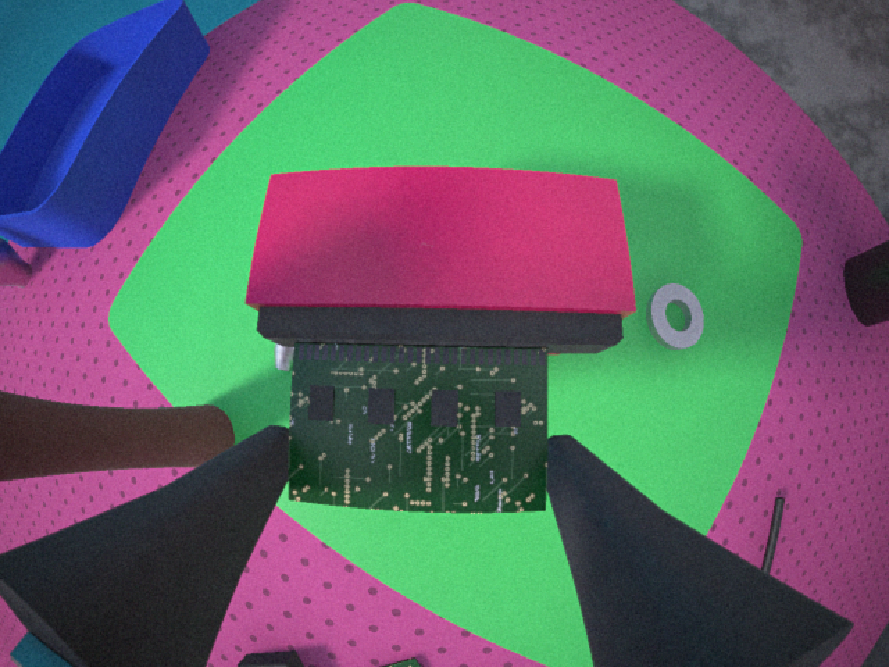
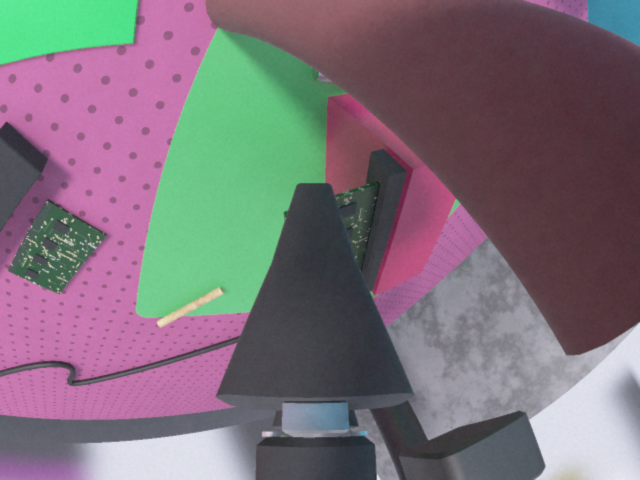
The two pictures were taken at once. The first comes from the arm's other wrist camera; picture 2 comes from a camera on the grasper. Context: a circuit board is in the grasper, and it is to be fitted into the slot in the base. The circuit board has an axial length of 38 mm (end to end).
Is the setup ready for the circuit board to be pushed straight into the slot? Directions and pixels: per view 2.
Yes. It's lined up and straight, so guide it straight in.

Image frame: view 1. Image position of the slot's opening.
(419, 345)

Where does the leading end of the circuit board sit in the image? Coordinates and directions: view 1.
(418, 346)

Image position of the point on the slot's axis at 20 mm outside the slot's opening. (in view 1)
(416, 433)

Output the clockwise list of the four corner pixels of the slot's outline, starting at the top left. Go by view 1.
(295, 341), (548, 347), (545, 348), (298, 343)

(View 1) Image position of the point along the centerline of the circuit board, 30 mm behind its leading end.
(414, 478)

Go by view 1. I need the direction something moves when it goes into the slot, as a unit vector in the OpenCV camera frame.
[0.02, -0.98, 0.21]

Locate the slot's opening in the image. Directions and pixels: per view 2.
(368, 234)

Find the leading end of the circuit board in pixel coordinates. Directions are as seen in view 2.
(368, 233)

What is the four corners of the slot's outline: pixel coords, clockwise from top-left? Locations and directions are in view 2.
(376, 181), (380, 185), (361, 272), (359, 269)

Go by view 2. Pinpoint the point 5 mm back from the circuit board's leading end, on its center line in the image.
(358, 237)

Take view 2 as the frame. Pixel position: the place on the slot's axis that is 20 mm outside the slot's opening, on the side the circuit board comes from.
(328, 249)

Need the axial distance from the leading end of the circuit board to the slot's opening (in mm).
0 mm

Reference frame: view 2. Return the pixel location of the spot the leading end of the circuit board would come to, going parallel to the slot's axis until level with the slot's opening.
(368, 233)

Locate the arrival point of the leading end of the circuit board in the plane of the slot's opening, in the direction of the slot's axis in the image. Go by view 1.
(418, 345)
